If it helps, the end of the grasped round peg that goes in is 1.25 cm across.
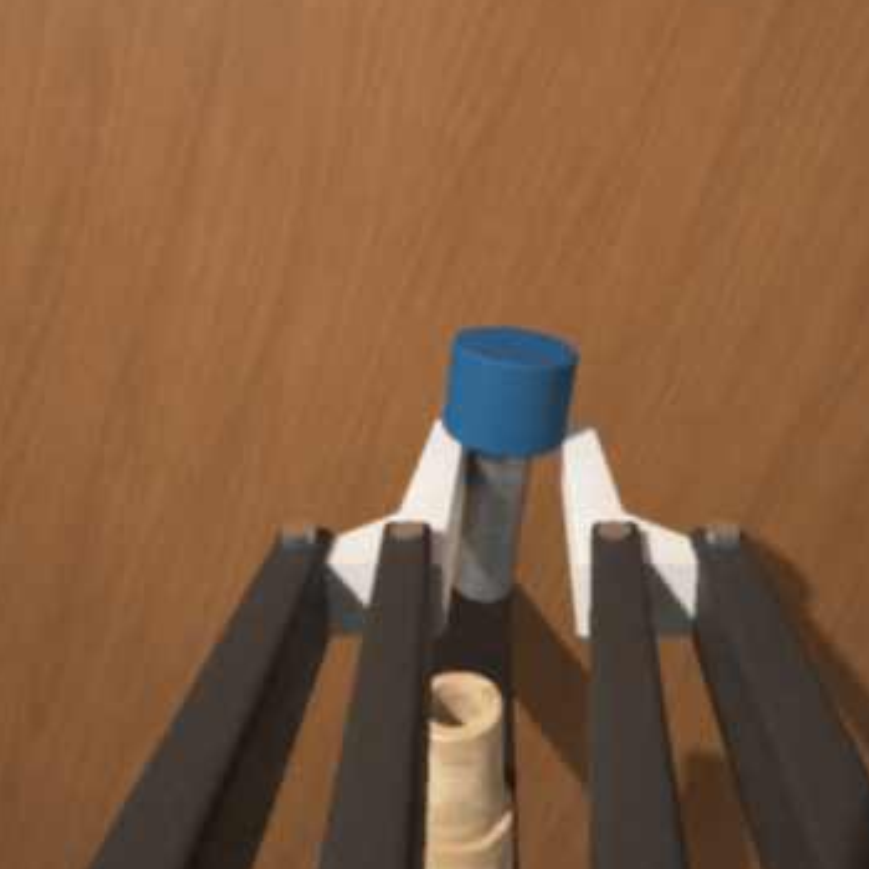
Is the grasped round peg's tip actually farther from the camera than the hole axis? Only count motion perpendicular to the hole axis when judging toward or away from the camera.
Yes
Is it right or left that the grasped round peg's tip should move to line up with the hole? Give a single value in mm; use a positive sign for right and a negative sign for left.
-5.7
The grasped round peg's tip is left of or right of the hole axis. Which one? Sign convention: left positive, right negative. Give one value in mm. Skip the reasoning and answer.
-5.7
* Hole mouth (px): (455, 703)
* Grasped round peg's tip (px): (481, 588)
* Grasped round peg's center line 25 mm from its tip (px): (497, 476)
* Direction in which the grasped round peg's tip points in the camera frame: [-0.14, 0.95, 0.27]
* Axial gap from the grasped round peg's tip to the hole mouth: 24.3 mm
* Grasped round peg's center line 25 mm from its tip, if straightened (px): (479, 475)
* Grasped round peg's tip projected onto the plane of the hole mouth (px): (483, 690)
